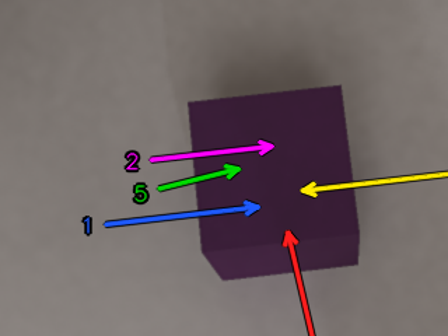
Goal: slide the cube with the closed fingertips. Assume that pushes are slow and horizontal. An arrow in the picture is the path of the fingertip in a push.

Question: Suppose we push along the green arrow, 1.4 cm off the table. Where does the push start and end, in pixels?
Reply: From [159, 188] to [238, 169]

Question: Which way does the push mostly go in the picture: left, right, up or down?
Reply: right

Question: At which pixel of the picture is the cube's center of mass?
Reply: [278, 188]

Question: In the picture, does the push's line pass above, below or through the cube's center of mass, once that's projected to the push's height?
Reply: Above it

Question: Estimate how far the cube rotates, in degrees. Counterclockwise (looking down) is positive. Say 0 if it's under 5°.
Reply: -23
